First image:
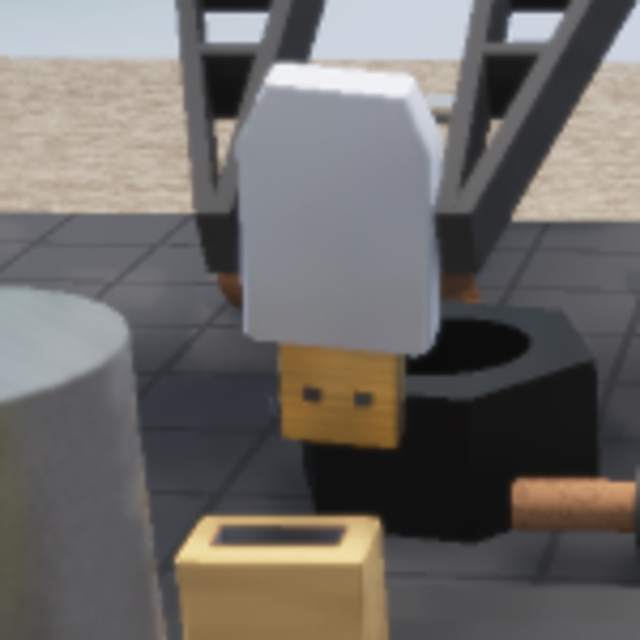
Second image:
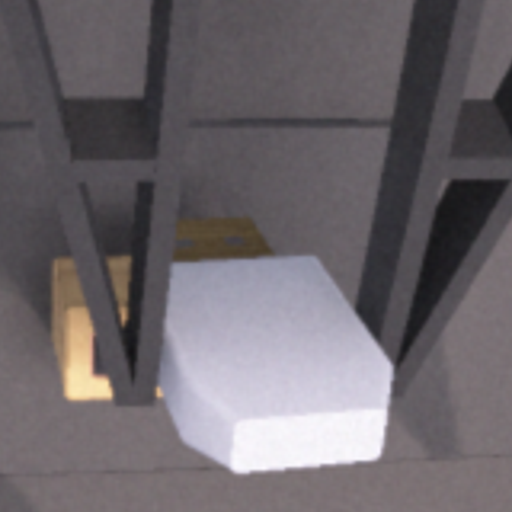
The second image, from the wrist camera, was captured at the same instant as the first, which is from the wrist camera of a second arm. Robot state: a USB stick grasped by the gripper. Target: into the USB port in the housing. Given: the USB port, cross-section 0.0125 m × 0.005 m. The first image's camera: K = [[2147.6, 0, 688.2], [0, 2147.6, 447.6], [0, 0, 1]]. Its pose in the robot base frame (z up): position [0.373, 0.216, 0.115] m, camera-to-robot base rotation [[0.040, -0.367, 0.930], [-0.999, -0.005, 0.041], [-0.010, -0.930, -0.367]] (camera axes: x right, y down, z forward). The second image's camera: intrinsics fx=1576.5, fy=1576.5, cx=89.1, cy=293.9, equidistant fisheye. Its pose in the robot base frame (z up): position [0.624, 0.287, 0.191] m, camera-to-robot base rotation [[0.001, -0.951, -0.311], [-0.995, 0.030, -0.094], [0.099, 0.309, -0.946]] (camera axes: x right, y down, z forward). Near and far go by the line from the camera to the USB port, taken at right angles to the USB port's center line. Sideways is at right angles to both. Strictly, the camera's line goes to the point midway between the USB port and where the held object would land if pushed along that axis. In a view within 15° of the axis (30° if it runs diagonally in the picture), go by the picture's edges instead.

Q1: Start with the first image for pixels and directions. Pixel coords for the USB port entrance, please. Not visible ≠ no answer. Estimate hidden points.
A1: (279, 536)
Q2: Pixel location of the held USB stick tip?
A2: (343, 433)
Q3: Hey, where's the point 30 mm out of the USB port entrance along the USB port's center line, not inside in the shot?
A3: (253, 241)
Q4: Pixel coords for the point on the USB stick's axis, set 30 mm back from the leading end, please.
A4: (341, 167)
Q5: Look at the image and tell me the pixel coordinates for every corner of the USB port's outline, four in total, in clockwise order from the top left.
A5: (223, 525), (347, 527), (337, 547), (210, 546)
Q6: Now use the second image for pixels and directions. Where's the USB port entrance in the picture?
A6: (148, 353)
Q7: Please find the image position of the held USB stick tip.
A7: (193, 237)
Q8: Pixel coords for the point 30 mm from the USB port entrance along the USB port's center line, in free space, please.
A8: (192, 465)
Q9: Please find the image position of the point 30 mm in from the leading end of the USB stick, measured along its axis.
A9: (278, 385)
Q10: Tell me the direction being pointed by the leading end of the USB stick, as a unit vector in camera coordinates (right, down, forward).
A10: [-0.19, -0.46, 0.87]
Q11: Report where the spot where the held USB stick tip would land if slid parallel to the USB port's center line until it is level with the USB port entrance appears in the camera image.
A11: (185, 224)
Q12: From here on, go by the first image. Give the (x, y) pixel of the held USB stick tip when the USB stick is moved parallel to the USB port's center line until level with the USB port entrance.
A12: (346, 480)
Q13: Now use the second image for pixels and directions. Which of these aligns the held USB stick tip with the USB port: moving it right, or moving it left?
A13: Left
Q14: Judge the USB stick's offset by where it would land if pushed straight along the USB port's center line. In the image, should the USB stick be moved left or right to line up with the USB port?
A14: Left
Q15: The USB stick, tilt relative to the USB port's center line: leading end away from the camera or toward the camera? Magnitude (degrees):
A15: Toward, 11 degrees
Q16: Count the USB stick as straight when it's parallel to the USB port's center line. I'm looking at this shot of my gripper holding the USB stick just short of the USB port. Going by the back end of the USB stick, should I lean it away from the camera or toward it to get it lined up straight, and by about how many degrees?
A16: Toward the camera, 11°
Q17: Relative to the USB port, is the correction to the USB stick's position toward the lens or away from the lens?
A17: Away from the lens
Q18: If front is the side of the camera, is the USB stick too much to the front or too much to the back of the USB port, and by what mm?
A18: Too much to the front, 11.6 mm.
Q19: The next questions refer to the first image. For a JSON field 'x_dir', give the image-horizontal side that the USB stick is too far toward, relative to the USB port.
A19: right
